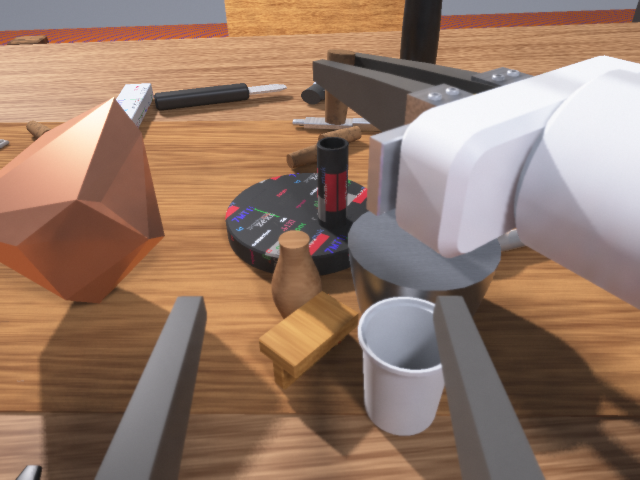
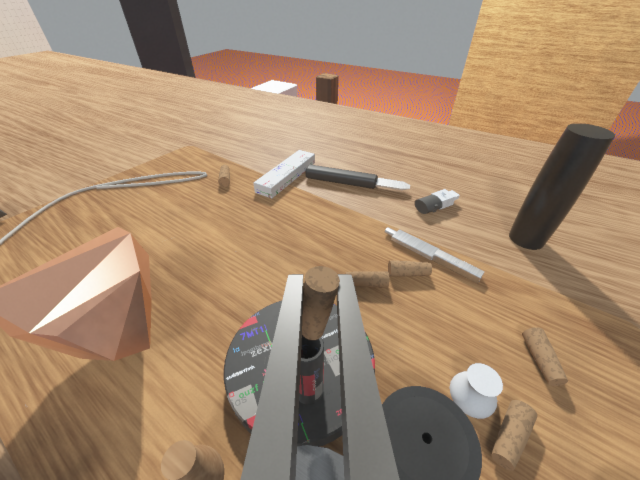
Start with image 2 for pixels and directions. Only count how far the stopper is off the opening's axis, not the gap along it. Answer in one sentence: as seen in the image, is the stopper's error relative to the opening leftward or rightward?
Its error is rightward.
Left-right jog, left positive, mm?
2.8 mm
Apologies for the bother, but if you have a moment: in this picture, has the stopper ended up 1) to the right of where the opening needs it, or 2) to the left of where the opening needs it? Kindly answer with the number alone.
1
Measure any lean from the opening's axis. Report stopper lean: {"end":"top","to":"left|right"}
{"end":"top","to":"right"}
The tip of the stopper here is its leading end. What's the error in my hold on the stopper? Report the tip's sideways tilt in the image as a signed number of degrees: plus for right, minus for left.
-7.6°
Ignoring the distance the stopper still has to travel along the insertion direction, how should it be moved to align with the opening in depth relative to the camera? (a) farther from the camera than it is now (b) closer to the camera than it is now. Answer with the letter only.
b
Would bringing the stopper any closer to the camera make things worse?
No
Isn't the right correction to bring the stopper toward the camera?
Yes
